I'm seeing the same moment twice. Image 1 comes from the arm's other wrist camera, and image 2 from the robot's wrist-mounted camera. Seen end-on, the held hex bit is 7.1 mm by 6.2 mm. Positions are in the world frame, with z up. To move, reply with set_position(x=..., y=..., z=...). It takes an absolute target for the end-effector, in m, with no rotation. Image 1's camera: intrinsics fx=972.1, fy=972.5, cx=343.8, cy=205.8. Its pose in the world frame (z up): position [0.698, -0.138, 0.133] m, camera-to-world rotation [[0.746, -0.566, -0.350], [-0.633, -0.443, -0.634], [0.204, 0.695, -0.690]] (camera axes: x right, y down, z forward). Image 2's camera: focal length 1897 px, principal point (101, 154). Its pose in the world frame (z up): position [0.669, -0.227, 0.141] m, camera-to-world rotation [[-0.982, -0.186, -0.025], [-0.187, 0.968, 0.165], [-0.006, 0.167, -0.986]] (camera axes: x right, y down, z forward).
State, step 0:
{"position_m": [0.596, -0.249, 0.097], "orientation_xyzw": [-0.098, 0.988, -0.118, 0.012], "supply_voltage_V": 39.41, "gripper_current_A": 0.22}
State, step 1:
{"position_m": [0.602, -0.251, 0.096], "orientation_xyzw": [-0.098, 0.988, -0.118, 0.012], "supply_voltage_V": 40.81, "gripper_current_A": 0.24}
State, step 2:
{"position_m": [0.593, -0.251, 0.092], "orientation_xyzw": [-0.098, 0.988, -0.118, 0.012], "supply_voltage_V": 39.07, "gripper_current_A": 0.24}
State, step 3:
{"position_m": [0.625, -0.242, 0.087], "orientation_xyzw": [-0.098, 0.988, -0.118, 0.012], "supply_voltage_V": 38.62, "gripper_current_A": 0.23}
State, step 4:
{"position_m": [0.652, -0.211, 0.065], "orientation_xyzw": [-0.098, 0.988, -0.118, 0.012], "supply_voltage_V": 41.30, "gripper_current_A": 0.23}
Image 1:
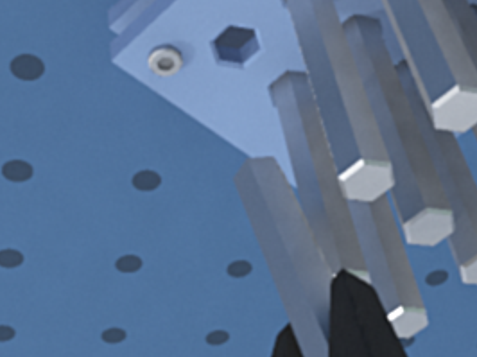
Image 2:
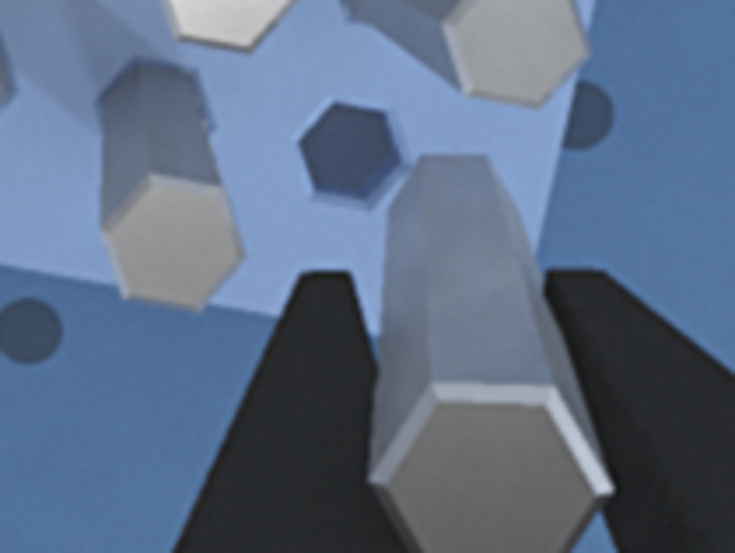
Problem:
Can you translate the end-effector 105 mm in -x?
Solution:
set_position(x=0.547, y=-0.211, z=0.065)
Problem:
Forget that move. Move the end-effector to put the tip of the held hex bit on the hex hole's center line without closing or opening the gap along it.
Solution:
set_position(x=0.654, y=-0.209, z=0.065)
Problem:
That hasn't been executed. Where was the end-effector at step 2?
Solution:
[0.593, -0.251, 0.092]
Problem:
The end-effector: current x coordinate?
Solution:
0.652
